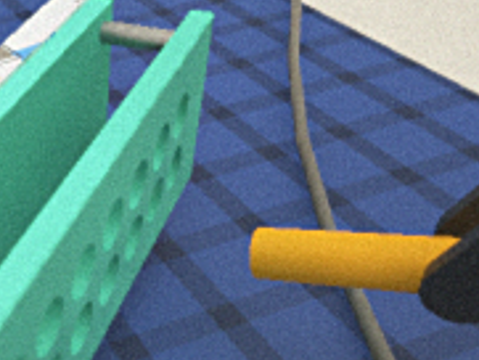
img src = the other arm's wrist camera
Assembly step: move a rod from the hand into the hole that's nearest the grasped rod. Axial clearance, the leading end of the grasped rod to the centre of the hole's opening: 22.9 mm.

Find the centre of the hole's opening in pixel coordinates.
(133, 237)

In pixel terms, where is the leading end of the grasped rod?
(258, 253)

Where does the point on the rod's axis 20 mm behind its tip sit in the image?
(384, 262)

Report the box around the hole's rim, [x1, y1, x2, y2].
[125, 213, 142, 261]

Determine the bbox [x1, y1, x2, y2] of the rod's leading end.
[249, 227, 266, 278]

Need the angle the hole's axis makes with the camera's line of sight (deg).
78 degrees

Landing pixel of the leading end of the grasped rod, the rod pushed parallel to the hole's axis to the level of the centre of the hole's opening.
(135, 220)

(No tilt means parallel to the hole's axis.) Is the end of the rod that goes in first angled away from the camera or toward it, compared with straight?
away

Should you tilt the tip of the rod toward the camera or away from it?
toward

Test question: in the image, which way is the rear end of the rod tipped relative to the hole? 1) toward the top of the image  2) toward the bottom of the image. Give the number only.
1

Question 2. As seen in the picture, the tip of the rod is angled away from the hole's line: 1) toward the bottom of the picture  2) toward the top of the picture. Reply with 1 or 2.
1

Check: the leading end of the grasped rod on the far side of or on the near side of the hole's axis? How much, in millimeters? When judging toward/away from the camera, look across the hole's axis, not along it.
Unclear from this view: probably between 11 mm to the near side and 0 mm. I'd look again from closer, or from another side.
